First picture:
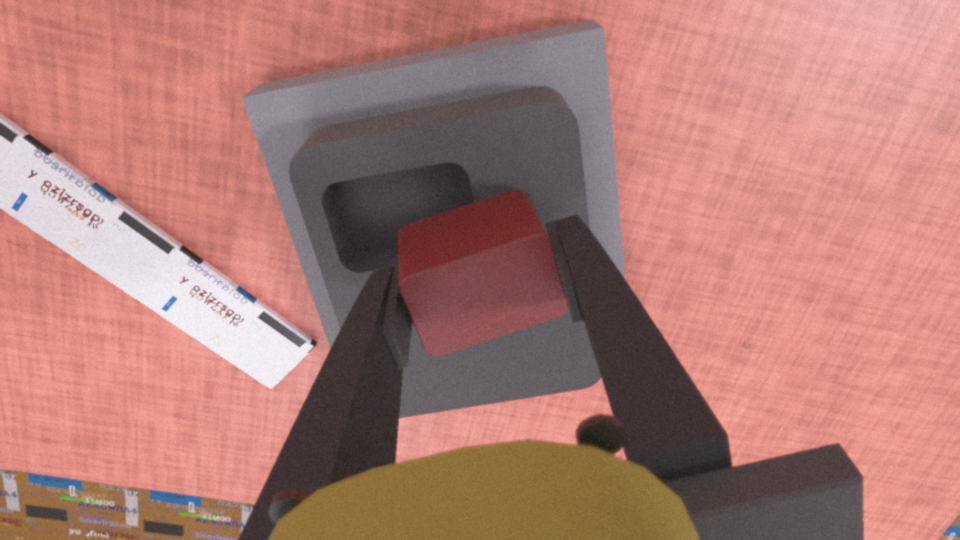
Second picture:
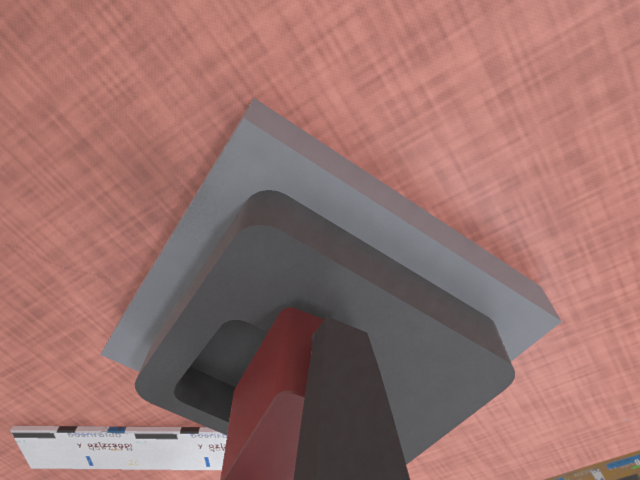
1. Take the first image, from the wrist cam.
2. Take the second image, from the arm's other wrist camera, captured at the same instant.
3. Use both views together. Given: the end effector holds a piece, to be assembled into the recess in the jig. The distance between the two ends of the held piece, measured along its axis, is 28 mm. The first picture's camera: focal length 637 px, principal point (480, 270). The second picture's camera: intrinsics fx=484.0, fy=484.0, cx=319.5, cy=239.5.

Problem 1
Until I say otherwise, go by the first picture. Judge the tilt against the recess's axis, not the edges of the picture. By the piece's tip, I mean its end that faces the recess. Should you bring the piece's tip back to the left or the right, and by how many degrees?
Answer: The right, 5.6°

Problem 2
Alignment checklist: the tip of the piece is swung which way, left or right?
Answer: left

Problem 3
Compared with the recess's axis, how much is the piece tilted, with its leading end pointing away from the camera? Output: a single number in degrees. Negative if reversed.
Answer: 1.2

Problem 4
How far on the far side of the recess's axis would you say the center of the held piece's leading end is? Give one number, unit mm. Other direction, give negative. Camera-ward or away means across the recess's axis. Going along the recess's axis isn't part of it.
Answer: 3.2

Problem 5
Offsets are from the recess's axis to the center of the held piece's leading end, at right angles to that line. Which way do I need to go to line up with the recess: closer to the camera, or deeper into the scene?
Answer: Closer to the camera.

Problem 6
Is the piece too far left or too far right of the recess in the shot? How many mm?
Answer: Right, 18.0 mm

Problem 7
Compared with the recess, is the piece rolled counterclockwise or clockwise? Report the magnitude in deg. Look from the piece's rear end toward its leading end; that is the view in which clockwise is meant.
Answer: Counterclockwise, 6.5°

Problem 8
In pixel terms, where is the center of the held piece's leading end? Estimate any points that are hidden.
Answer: (471, 244)

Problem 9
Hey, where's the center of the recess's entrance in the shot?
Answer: (402, 219)

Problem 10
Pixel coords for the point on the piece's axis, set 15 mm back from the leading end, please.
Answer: (478, 270)

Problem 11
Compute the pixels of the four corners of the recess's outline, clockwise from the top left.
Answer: (316, 185), (465, 158), (484, 251), (344, 275)

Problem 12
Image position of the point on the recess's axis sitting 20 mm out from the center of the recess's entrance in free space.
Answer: (395, 254)

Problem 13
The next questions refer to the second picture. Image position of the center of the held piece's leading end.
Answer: (294, 365)

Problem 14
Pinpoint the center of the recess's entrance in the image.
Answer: (238, 376)

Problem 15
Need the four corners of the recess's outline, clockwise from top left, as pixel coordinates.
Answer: (230, 313), (314, 356), (245, 429), (167, 396)

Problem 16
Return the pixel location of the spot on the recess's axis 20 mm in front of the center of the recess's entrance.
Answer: (224, 440)

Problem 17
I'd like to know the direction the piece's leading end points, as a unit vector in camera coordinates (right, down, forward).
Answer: [-0.04, -0.46, 0.89]

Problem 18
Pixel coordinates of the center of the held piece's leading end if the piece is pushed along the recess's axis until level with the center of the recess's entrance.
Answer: (295, 354)

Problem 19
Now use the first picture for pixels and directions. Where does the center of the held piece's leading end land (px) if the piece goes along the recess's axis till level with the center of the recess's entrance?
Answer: (471, 237)
